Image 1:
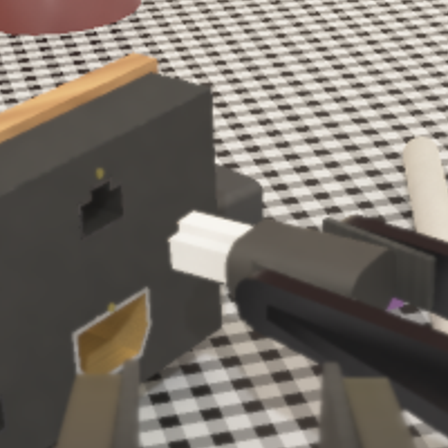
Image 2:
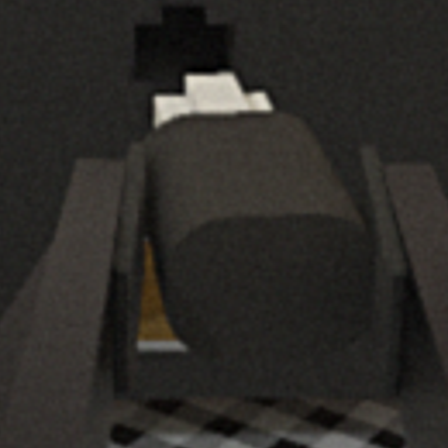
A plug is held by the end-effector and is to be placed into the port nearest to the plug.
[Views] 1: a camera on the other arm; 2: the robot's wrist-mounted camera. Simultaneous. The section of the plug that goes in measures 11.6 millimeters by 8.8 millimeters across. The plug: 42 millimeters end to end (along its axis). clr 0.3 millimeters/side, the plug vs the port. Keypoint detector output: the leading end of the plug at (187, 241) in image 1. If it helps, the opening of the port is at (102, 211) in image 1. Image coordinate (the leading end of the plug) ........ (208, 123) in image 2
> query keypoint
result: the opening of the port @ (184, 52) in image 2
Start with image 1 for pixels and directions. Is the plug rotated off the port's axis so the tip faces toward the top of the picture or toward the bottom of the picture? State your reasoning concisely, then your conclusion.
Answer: Tip at (187, 241)
30 mm back along its center line: (316, 275)
If it were straight, that would be at (310, 283)
The difference has a component of 9.6 px toward the top of the picture
At about 5.36 px/mm, that's 9.6 / 5.36 = 1.8 mm
Its tail end leans asin(1.8 / 30) = 3° that way, so its tip points toward the bottom of the picture
Final answer: Down
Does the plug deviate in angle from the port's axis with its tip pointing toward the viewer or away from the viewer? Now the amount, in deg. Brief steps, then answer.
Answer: Tip at (187, 241)
30 mm back along its center line: (316, 275)
If it were straight, that would be at (310, 283)
The difference has a component of 3.1 px away from the viewer
At about 2.69 px/mm, that's 3.1 / 2.69 = 1.2 mm
Its tail end leans asin(1.2 / 30) = 2° that way, so its tip points toward the viewer
Final answer: Toward, 2°
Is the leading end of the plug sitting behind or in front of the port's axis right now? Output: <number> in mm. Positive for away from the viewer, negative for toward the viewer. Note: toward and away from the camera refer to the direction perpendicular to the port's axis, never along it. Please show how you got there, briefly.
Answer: Image 1: tip at (187, 241), port at (102, 211)
Image 2: tip at (208, 123), port at (184, 52)
Let g be the gap along the axis, d the offset away from image 1's camera, and s the offset downward in image 1
s ≈ 0.2 mm
In image 1 it looks 17.9 mm out along the axis: 0.77 g + 0.63 d = 17.9
In image 2 it looks 1.5 mm across the axis (right is positive): 0.72 d - 0.69 s = 1.5
Solving: g = 21.4 mm, d = 2.3 mm
Final answer: +2.3
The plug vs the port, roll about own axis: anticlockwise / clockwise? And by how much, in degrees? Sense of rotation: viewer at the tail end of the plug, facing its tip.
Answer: Anticlockwise, 1°
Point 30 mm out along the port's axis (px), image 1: (215, 249)
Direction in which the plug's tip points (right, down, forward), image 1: [-0.80, -0.24, 0.54]
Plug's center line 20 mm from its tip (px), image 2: (235, 190)
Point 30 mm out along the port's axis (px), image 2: (196, 139)
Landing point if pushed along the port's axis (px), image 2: (198, 63)
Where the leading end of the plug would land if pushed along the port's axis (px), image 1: (108, 214)
